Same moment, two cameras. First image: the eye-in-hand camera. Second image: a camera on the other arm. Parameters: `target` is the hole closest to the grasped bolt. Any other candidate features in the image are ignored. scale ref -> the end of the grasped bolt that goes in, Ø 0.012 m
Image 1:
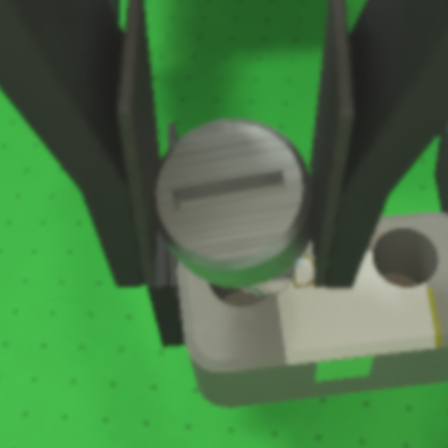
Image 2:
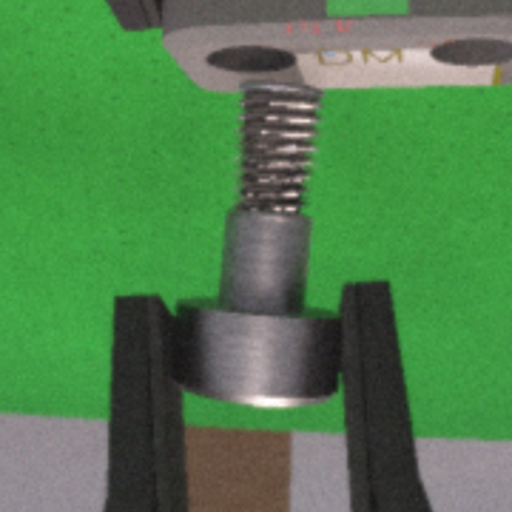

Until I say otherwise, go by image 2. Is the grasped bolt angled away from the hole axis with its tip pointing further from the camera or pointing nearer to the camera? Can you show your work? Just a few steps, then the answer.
If it were straight, the grasped bolt would be seen about 74° from end-on
It's seen about 84° from end-on
Its rear end leans 84 - 74 = 10° further from the camera, so its tip points nearer to the camera
So: nearer
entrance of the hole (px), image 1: (241, 276)
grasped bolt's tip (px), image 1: (264, 265)
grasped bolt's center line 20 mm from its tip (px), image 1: (248, 232)
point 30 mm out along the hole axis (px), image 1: (233, 196)
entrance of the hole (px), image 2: (251, 59)
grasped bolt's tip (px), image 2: (282, 86)
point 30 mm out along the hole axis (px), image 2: (250, 283)
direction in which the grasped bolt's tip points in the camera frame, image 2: [0.10, -0.99, -0.08]
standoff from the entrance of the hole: 3.9 mm
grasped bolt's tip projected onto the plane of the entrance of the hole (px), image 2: (282, 59)
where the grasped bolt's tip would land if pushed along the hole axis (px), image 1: (264, 274)
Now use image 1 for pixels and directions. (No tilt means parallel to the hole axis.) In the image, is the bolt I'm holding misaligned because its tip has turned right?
Yes
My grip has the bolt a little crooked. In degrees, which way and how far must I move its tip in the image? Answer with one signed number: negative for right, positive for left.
6°
